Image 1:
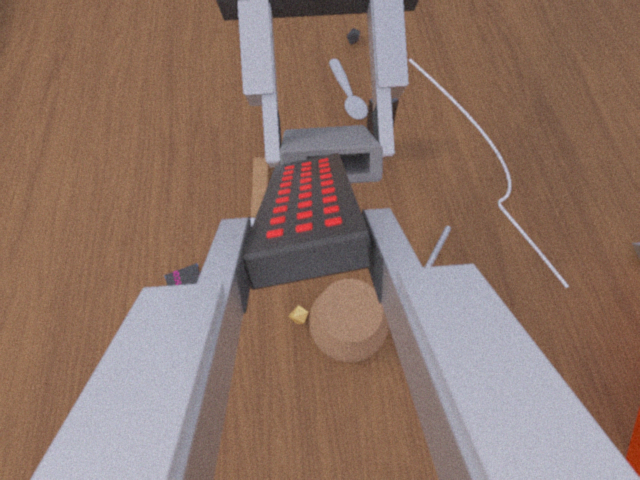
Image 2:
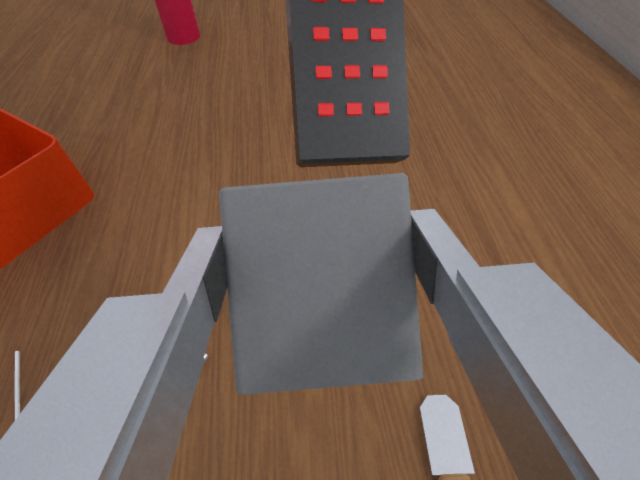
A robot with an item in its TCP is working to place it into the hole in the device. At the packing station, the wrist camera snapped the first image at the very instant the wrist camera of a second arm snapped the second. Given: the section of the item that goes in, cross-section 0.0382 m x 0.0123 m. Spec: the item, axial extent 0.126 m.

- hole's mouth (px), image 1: [338, 164]
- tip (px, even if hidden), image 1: [309, 168]
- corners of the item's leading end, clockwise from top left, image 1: [278, 166], [336, 154], [339, 170], [282, 182]
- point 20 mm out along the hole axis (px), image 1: [341, 174]
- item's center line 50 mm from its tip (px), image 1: [308, 191]
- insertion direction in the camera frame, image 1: [-0.05, -0.44, 0.89]
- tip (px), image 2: [352, 163]
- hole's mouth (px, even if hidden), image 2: [301, 184]
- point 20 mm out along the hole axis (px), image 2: [297, 128]
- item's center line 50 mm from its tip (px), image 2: [343, 15]
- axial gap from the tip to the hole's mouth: 6 mm
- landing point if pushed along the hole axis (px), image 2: [353, 180]
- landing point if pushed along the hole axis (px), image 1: [308, 166]
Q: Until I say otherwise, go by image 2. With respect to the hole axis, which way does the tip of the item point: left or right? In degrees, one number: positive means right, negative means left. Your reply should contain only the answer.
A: -1
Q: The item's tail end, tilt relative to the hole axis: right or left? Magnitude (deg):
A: right, 1°
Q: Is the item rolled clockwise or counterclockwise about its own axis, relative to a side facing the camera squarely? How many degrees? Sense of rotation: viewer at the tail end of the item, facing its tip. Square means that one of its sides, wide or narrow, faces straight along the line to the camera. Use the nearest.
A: counterclockwise, 14°
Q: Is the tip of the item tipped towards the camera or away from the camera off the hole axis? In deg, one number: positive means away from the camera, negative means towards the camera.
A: 3
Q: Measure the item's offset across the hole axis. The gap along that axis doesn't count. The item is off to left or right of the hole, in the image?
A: Right
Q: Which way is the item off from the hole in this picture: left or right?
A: right
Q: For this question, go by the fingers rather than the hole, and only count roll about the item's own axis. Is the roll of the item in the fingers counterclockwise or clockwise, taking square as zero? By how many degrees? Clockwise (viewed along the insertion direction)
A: counterclockwise, 9°
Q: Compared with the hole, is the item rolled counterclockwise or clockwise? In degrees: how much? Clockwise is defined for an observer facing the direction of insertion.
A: counterclockwise, 9°
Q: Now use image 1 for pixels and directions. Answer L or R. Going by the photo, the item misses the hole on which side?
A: L
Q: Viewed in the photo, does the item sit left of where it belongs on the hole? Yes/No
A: Yes
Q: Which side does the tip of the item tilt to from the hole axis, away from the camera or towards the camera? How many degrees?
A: away, 3°
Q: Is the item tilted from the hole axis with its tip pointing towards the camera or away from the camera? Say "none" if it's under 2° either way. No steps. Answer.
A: away
